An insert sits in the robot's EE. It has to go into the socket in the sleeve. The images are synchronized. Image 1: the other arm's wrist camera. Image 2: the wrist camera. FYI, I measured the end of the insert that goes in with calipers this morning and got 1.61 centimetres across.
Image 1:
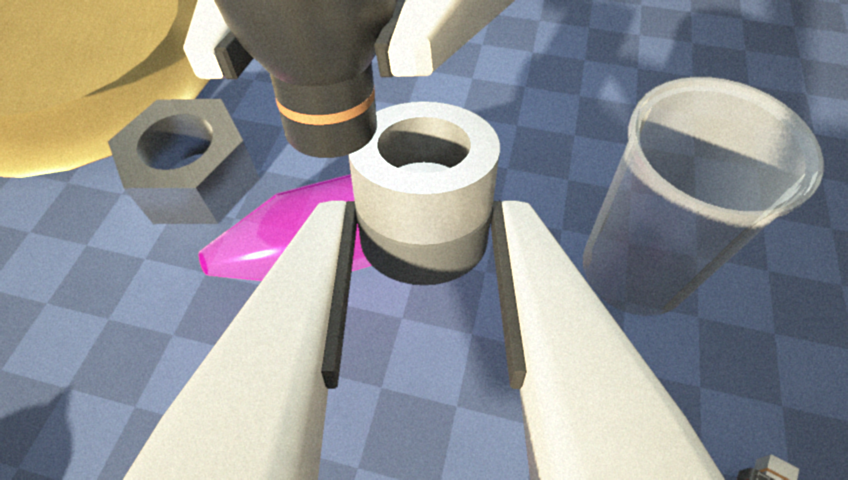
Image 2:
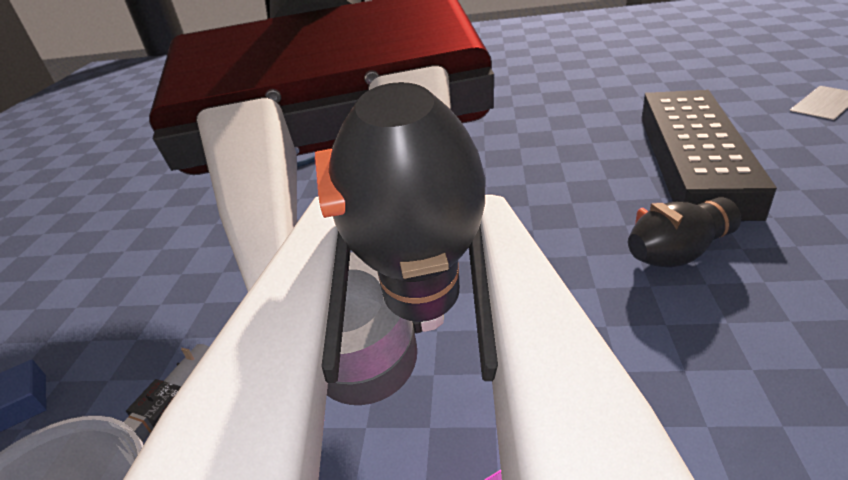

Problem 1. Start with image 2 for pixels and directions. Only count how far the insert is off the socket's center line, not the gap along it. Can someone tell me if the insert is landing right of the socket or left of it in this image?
It's landing right of it.
